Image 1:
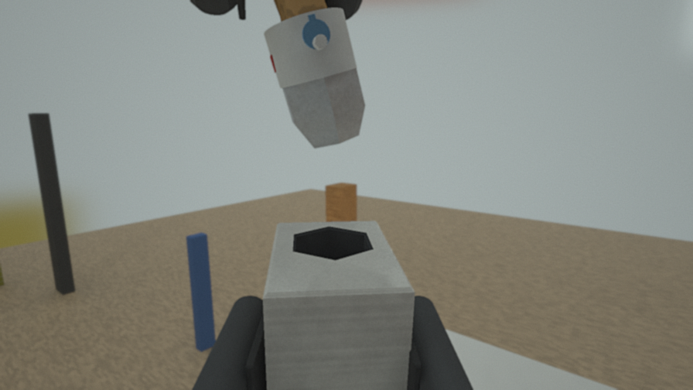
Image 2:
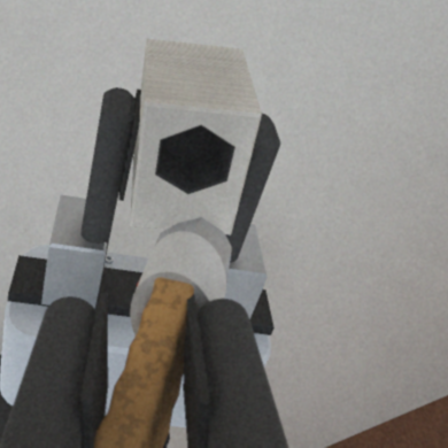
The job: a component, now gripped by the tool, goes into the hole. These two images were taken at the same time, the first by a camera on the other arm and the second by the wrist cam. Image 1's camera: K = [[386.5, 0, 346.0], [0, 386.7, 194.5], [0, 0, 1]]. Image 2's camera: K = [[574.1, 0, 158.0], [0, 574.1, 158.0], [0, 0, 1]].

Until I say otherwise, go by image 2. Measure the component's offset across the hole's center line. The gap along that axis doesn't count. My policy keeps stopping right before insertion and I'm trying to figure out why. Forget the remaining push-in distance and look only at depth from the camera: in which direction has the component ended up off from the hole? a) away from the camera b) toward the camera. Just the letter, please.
a
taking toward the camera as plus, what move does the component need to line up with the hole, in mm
+3.3 mm
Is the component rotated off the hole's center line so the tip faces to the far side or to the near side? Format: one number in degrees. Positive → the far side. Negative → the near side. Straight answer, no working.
2
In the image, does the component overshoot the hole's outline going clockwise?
No.
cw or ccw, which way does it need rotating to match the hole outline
cw
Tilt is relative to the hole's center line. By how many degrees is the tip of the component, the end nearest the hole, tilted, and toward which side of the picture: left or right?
16° to the right
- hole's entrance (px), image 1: (331, 241)
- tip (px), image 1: (334, 140)
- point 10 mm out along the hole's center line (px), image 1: (332, 210)
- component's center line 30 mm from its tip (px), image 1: (303, 25)
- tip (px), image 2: (200, 237)
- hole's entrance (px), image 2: (194, 161)
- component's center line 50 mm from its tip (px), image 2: (148, 397)
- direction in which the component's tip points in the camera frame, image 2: [0.27, -0.55, 0.79]
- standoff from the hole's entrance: 31.4 mm
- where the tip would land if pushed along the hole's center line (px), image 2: (193, 169)
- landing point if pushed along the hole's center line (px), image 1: (333, 245)
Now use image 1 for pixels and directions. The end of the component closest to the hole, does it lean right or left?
It leans right.
